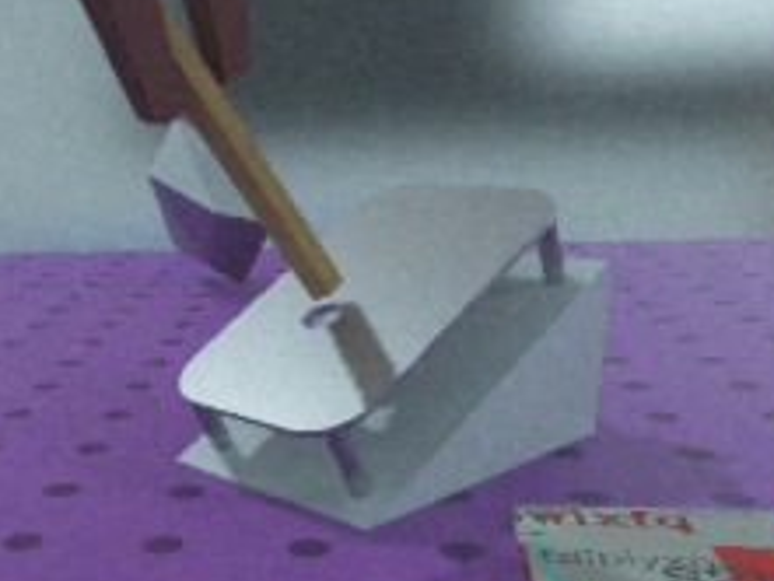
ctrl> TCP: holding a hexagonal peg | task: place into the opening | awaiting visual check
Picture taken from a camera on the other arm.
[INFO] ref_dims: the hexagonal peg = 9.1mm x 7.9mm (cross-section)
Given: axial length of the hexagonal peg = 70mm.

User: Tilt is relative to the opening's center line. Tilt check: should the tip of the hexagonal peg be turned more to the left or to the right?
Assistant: left

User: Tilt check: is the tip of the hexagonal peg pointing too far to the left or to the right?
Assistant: right

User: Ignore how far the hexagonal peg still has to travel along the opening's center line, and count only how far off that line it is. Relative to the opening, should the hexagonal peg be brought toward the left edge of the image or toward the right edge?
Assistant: It should be brought toward the left edge.

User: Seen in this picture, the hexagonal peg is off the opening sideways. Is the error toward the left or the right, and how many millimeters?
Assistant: Toward the right, 3 mm

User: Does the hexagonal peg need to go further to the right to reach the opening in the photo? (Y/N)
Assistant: N

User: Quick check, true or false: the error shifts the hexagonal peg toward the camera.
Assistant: False
